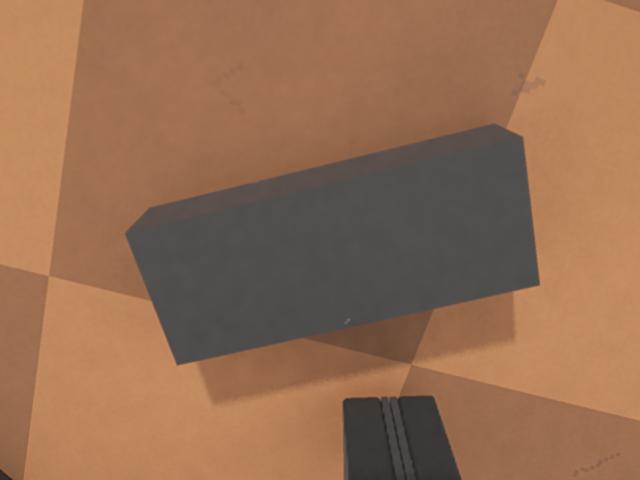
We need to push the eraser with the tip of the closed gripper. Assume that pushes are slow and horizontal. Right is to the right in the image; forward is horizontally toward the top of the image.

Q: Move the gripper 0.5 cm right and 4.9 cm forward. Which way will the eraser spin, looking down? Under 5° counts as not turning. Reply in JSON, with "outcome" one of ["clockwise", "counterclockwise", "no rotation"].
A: {"outcome": "counterclockwise"}
